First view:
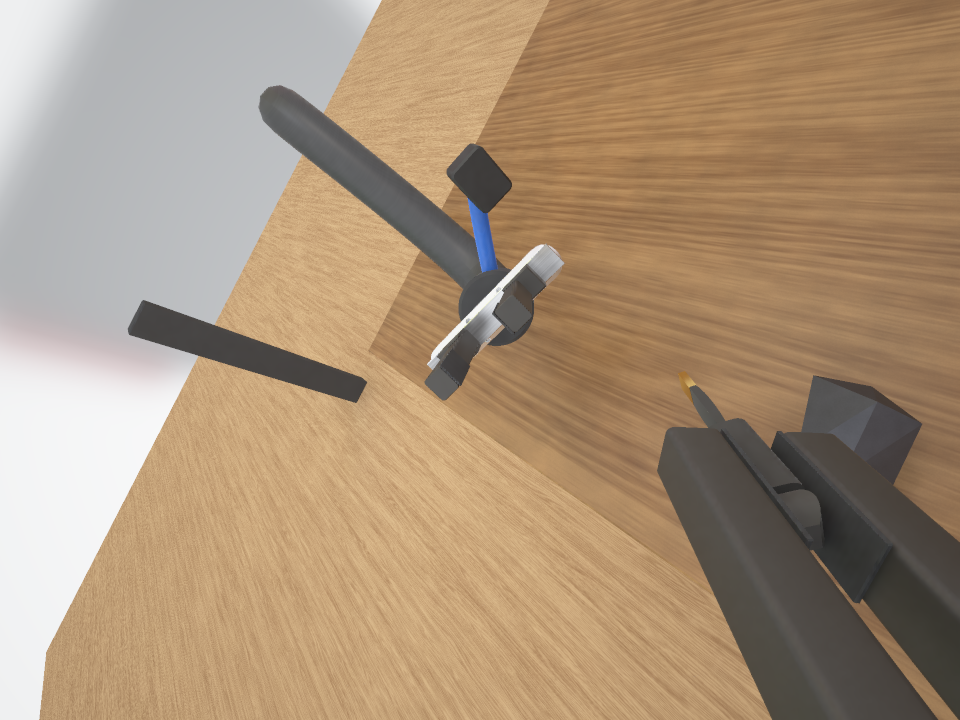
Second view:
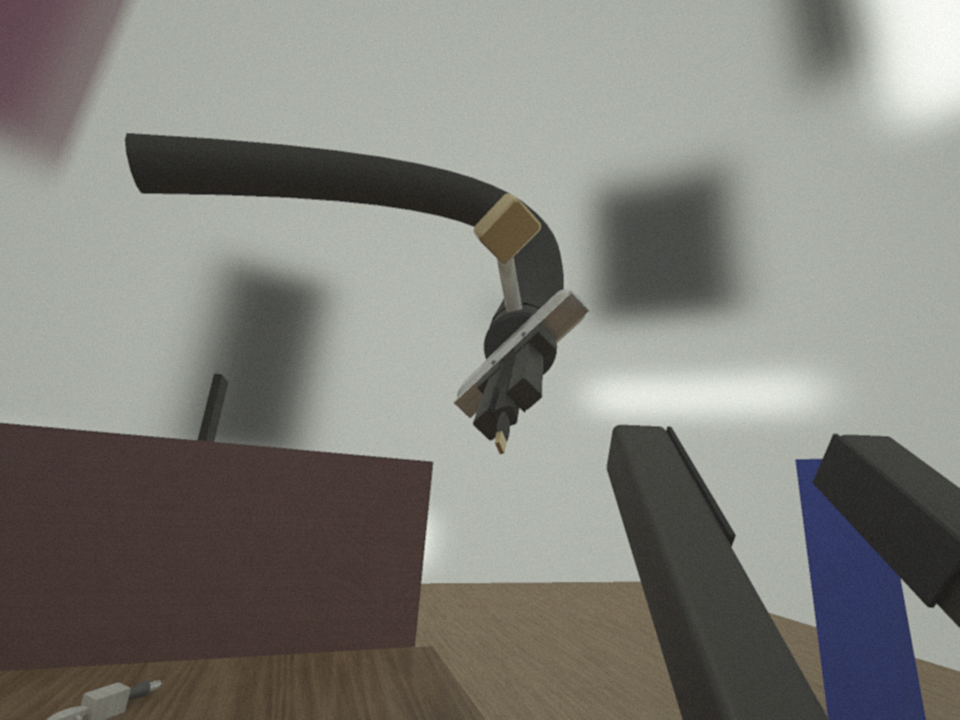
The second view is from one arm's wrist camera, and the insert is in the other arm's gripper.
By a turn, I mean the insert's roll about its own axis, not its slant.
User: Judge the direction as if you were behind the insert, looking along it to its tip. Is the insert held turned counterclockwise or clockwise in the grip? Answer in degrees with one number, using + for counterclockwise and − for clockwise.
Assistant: 23
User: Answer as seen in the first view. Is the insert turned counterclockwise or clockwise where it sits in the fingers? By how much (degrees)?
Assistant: 23 degrees counterclockwise
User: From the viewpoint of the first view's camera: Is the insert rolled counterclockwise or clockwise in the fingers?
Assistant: Counterclockwise
